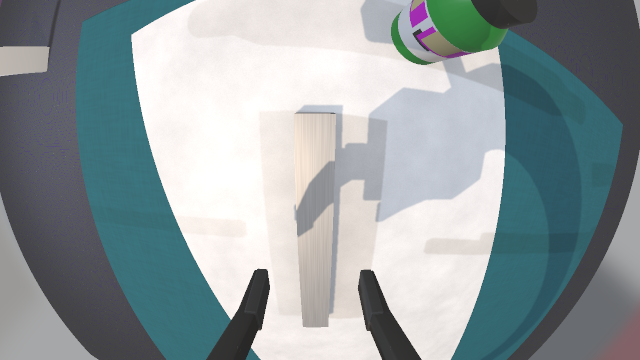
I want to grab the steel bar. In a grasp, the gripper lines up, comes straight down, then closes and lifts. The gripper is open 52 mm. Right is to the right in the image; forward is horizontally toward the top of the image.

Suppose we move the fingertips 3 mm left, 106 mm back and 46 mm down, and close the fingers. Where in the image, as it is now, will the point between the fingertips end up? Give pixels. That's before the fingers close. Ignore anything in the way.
(312, 322)

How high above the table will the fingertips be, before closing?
9 mm

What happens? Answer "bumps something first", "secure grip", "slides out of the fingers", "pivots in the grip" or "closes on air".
pivots in the grip

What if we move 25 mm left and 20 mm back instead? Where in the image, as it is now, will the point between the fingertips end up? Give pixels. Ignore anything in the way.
(274, 301)

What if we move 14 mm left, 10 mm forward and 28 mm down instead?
(292, 240)

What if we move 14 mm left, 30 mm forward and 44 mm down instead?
(292, 202)

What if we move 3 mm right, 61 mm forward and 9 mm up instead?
(320, 185)

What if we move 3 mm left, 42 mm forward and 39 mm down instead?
(309, 186)

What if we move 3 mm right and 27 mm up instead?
(320, 317)

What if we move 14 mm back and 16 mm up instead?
(314, 316)
